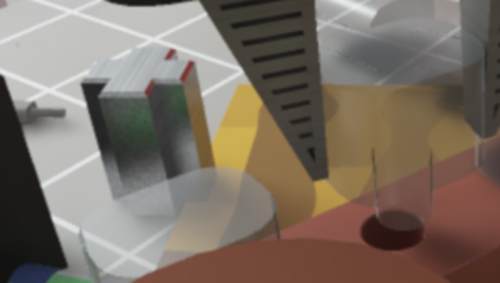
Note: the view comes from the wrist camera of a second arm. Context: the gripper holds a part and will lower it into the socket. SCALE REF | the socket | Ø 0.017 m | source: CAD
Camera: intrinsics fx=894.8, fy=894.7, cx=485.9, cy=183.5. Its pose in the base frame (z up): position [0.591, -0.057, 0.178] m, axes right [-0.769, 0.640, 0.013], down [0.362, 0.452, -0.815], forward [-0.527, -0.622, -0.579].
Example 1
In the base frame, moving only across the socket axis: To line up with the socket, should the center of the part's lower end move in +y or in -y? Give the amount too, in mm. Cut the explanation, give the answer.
-y, 2.8 mm
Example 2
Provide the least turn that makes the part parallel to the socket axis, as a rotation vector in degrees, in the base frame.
[0, 0, 0]
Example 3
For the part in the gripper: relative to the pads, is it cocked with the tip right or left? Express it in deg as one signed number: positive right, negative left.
0.0
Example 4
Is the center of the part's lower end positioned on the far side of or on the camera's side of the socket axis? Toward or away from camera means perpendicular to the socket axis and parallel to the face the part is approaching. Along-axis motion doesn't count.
Camera's side
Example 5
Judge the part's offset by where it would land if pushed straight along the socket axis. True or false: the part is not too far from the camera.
True
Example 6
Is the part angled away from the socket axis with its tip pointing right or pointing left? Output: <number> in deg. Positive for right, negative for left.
0.0
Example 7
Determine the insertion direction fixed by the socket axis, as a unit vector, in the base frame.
[0.00, 0.00, -1.00]
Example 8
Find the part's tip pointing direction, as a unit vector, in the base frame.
[0.00, 0.00, -1.00]
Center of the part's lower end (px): (405, 213)
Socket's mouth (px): (393, 229)
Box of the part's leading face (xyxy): [378, 197, 432, 230]
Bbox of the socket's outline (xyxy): [361, 210, 425, 249]
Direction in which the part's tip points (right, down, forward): [-0.01, 0.82, 0.58]
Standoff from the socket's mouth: 6.0 mm
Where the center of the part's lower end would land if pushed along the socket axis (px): (405, 231)
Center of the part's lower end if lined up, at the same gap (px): (392, 211)
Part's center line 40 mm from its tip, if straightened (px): (398, 78)
